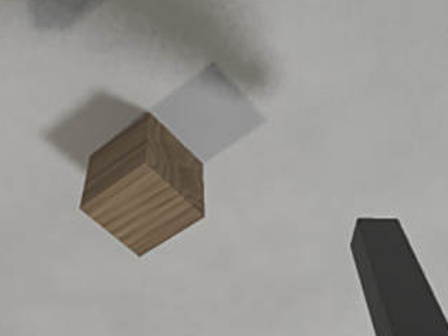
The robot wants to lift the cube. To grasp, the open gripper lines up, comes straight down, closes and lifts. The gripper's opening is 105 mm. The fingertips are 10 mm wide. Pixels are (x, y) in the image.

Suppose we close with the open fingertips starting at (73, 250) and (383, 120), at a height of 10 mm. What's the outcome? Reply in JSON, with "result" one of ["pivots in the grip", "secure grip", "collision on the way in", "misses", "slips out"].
{"result": "slips out"}
